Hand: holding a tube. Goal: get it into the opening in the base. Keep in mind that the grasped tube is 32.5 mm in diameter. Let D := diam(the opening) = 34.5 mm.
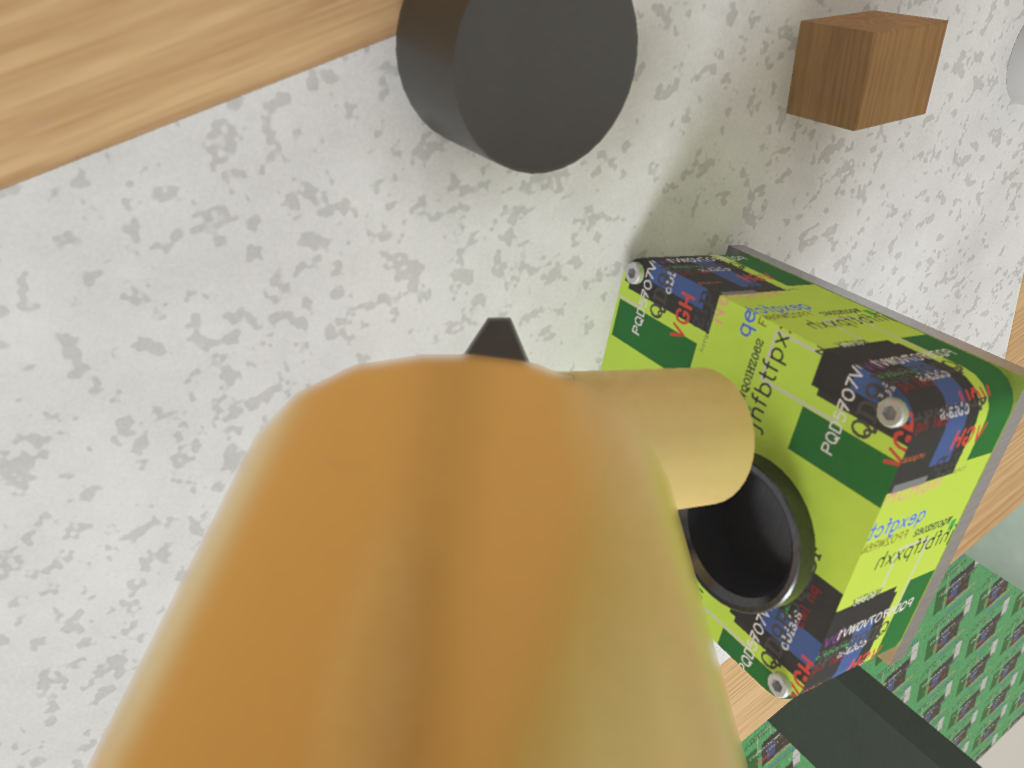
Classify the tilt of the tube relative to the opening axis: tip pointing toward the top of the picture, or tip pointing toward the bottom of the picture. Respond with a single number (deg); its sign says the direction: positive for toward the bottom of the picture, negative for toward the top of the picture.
5
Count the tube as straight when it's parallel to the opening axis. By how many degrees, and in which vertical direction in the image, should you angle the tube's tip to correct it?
5° up
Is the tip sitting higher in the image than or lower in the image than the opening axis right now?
Higher
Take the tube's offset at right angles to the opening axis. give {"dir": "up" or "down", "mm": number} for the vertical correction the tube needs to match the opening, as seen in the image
{"dir": "down", "mm": 24.9}
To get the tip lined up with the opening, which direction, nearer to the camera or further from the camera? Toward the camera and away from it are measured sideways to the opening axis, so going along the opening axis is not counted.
Further
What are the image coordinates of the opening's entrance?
(731, 533)
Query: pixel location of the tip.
(701, 435)
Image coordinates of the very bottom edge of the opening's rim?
(751, 599)
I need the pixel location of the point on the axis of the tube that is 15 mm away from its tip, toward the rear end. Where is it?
(653, 439)
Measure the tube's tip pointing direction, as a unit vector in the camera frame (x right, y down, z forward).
[0.84, -0.03, 0.53]
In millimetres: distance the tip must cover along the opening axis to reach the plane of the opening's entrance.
15.9 mm
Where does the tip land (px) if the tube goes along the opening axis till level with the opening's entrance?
(745, 426)
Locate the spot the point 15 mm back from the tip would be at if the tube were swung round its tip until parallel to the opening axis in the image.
(655, 445)
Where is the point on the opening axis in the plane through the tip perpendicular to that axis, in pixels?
(687, 546)
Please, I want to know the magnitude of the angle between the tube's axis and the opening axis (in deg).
5 degrees
